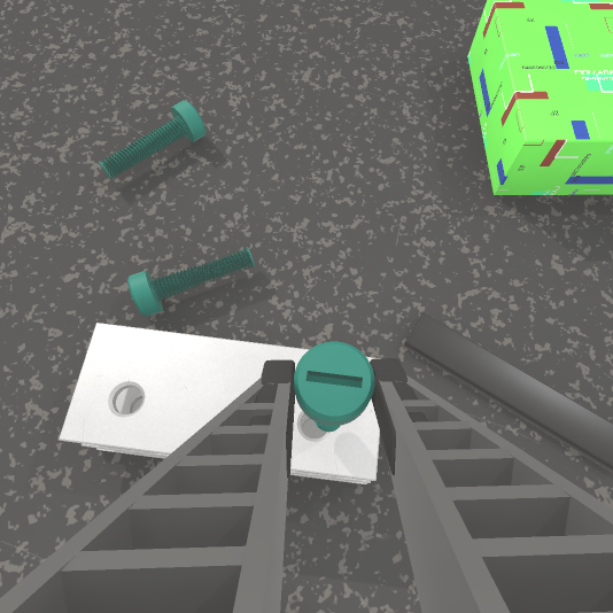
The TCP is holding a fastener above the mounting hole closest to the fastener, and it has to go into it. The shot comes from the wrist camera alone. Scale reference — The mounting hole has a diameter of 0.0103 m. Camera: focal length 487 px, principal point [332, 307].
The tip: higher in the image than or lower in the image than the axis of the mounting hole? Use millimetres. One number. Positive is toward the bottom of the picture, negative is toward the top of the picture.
-0.8
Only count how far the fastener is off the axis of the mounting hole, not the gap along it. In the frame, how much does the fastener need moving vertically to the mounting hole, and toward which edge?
0.8 mm, toward the bottom edge
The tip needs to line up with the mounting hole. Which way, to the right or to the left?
Left
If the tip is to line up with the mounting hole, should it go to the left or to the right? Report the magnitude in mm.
Left, 4.4 mm
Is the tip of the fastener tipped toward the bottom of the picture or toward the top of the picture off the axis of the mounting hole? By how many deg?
0°
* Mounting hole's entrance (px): [315, 423]
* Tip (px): [328, 417]
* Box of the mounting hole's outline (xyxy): [300, 408, 329, 438]
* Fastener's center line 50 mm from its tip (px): [334, 382]
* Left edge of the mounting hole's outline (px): [300, 423]
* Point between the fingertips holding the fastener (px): [332, 376]
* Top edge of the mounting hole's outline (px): [315, 408]
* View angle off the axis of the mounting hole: 9°
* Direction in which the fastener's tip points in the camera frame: [-0.03, 0.37, 0.93]
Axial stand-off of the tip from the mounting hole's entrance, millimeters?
Can't tell exactly when looking along the axis: roughly 4 to 22 mm. A look from the side would settle it.
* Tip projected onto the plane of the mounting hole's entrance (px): [327, 420]
